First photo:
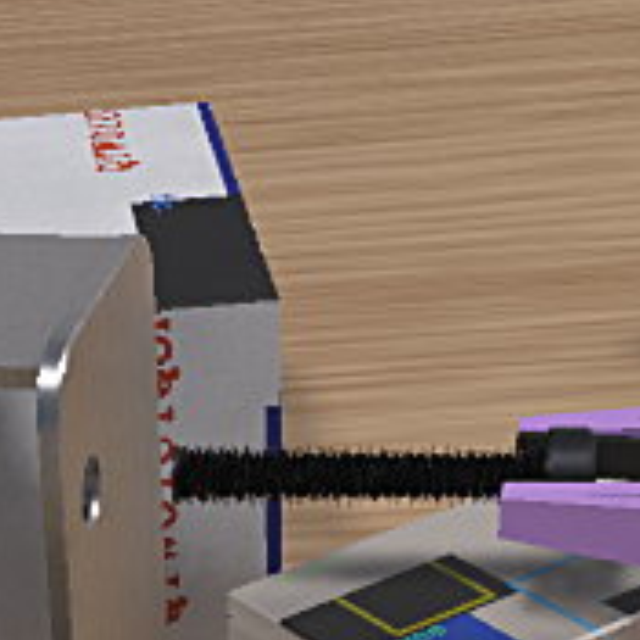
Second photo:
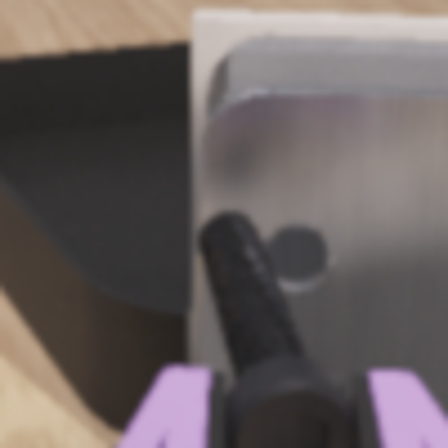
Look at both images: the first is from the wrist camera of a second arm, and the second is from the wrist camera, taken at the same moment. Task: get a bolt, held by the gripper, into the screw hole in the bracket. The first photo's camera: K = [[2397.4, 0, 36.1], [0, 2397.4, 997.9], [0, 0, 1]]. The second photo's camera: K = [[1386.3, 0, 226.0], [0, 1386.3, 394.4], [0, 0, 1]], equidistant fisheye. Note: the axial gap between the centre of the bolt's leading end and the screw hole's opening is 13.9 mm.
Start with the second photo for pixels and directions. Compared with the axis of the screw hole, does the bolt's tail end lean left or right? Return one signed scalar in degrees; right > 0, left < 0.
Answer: 8
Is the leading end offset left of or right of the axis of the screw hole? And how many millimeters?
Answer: Left, 9.1 mm
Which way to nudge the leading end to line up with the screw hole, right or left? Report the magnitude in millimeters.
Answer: Right, 9.1 mm
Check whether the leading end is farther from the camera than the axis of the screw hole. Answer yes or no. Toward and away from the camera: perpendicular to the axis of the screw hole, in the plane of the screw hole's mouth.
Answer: No
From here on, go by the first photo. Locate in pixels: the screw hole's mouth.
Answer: [91, 490]
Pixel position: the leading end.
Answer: [173, 474]
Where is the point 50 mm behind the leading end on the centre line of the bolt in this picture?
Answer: [567, 476]
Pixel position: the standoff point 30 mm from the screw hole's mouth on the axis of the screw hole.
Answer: [309, 503]
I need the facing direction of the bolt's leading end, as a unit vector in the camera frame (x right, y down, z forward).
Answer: [-0.99, -0.04, 0.14]
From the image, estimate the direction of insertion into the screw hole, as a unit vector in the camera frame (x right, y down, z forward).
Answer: [-0.96, -0.11, 0.25]
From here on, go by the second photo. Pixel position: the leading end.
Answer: [227, 238]
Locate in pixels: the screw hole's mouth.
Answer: [297, 256]
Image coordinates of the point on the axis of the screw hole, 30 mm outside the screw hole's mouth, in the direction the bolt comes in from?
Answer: [305, 347]
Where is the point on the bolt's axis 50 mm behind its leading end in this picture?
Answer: [290, 426]
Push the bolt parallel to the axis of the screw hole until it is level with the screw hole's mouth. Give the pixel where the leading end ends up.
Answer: [229, 202]
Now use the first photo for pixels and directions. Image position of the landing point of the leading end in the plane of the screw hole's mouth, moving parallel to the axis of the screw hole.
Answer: [70, 468]
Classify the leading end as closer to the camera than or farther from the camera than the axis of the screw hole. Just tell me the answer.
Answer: Closer
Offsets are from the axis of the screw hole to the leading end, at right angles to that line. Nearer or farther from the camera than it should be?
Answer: nearer
